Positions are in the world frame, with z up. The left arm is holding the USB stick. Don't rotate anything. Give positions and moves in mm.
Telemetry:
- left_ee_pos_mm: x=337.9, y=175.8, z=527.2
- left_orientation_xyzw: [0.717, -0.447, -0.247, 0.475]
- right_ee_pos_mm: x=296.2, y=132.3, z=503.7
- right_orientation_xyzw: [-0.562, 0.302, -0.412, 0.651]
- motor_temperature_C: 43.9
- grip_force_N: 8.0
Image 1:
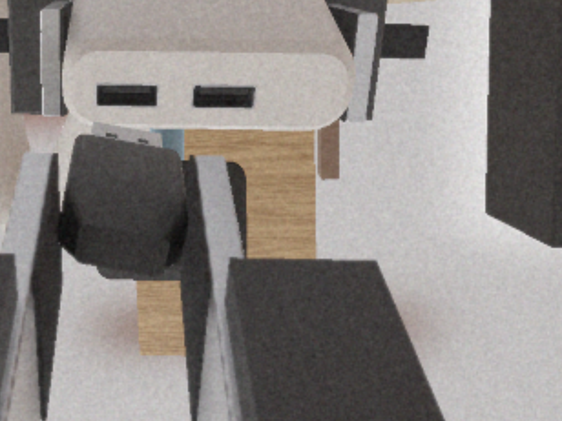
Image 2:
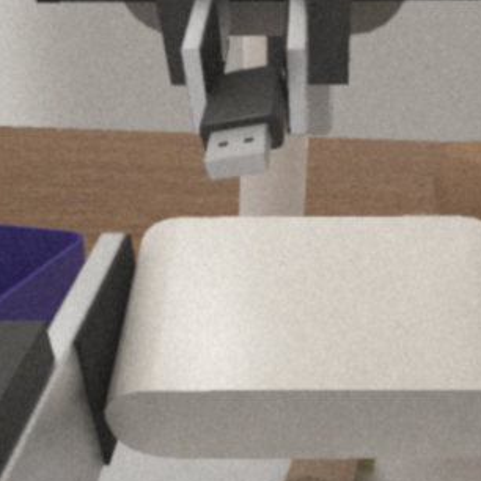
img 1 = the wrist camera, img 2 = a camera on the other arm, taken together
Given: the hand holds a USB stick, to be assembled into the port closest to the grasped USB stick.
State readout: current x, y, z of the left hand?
x=337.9, y=175.8, z=527.2

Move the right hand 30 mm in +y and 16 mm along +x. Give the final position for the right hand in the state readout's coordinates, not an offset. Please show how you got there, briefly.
Now at x=296.2, y=132.3, z=503.7
Move by x=16.0, y=30.0, z=0.0
x: 296.2 + 16.0 = 312.2
y: 132.3 + 30.0 = 162.3
z: 503.7 + 0.0 = 503.7
Answer: x=312.2, y=162.3, z=503.7

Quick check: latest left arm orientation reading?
[0.717, -0.447, -0.247, 0.475]
